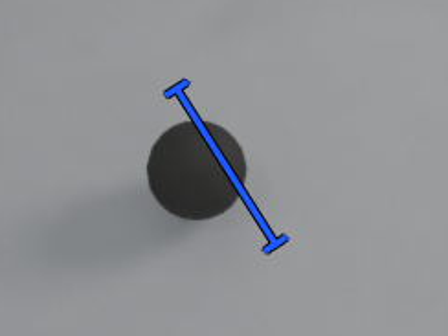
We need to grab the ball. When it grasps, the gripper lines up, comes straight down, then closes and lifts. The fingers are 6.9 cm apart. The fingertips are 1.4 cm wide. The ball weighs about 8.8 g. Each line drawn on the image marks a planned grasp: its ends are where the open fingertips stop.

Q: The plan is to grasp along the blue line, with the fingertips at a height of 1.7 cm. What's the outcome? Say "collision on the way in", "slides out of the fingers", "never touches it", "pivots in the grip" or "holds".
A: holds
